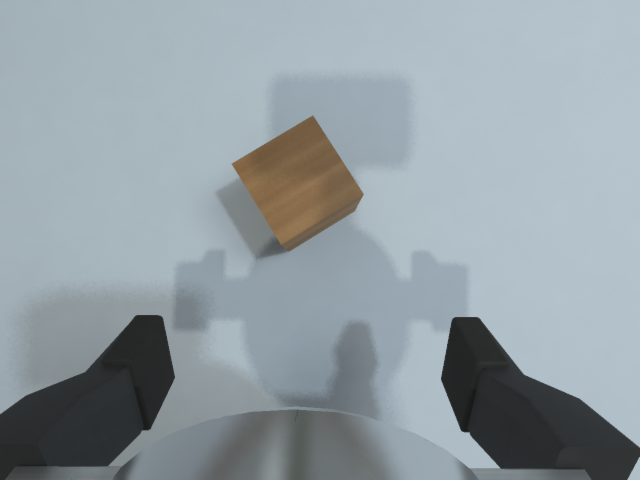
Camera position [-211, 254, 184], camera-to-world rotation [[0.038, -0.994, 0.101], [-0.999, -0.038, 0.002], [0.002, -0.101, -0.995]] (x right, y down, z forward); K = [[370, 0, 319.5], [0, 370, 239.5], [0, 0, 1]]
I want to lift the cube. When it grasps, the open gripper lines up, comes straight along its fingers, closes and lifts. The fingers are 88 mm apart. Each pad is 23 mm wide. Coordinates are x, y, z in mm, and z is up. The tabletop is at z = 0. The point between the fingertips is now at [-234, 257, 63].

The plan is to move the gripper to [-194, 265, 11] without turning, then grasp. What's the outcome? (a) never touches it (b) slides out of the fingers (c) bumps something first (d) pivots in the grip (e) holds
b

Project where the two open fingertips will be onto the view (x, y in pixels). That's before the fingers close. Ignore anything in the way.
[204, 238] and [391, 239]

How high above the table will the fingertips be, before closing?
11 mm
